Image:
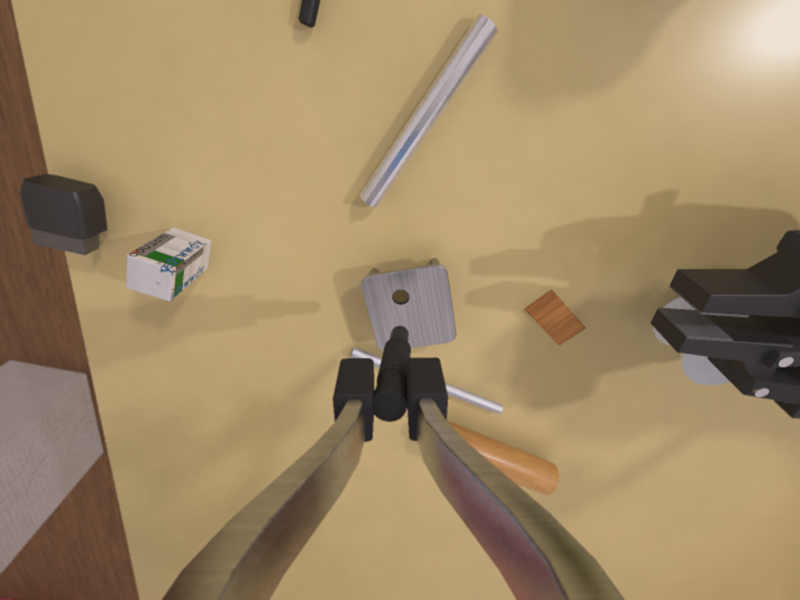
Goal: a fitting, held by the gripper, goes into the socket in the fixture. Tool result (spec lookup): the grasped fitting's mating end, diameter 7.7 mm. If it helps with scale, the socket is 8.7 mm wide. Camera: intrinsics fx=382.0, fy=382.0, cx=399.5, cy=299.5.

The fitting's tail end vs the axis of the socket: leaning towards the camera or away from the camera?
towards
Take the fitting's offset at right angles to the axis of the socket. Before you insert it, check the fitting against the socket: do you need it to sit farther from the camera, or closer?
Closer
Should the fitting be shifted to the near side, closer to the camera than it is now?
Yes
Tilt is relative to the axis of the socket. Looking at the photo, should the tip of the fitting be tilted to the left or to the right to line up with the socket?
To the left.
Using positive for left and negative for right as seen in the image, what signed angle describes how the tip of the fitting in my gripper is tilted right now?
-2.4°
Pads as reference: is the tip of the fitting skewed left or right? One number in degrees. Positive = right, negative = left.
4.9
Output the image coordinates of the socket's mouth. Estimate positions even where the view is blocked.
(400, 297)
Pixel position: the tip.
(400, 333)
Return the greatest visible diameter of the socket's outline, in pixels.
18 px
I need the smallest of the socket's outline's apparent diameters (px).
15 px
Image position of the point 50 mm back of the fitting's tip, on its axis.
(390, 394)
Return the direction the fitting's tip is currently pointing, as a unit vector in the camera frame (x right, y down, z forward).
[0.06, -0.29, 0.96]
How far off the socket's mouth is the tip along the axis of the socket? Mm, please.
28.5 mm
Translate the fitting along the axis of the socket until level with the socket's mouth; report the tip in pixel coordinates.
(401, 301)
